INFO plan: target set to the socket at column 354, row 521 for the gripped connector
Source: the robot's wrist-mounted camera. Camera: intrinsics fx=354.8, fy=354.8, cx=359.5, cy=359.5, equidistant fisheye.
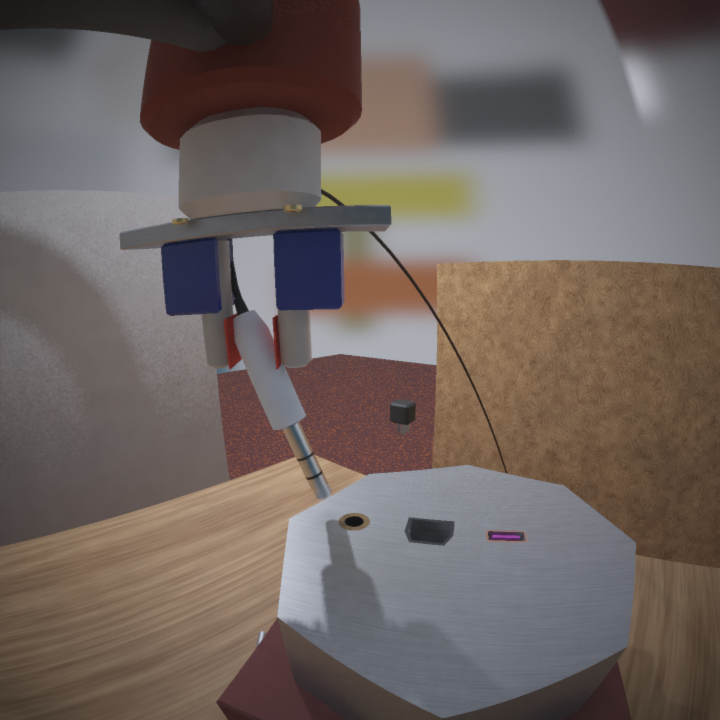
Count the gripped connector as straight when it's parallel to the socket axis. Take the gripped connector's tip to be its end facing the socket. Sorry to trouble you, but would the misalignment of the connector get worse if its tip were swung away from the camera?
No

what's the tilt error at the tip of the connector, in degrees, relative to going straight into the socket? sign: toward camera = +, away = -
+4°

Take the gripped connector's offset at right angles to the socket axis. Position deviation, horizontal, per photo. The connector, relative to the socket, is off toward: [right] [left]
Left

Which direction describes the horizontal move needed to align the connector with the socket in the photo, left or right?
Right

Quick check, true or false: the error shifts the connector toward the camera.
False

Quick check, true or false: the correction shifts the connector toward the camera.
True

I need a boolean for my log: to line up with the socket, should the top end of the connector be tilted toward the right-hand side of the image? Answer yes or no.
yes
